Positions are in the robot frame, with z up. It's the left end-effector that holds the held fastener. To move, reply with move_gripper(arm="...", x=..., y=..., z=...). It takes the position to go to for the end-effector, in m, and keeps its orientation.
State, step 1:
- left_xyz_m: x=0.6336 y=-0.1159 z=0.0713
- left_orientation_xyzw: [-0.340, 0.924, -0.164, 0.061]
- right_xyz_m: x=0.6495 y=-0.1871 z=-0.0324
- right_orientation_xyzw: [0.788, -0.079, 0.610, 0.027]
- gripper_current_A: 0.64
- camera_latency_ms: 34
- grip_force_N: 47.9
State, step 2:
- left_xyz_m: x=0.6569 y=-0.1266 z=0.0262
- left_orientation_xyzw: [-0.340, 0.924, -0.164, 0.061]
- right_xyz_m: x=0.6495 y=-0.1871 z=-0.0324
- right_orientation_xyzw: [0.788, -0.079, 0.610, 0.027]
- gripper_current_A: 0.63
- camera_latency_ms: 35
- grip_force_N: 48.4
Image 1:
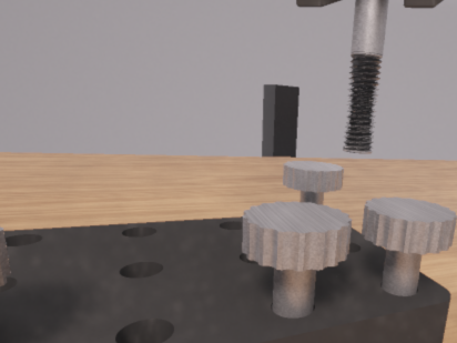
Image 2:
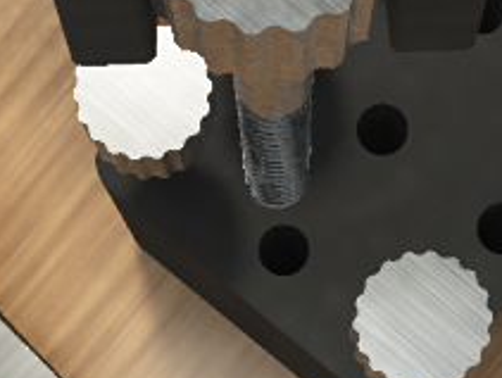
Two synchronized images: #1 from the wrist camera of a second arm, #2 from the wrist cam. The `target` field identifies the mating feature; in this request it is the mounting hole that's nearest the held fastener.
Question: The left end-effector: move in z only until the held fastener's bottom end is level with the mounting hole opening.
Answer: move_gripper(arm="left", x=0.6569, y=-0.1266, z=-0.0068)

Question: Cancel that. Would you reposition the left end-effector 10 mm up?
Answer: move_gripper(arm="left", x=0.6569, y=-0.1266, z=0.0362)
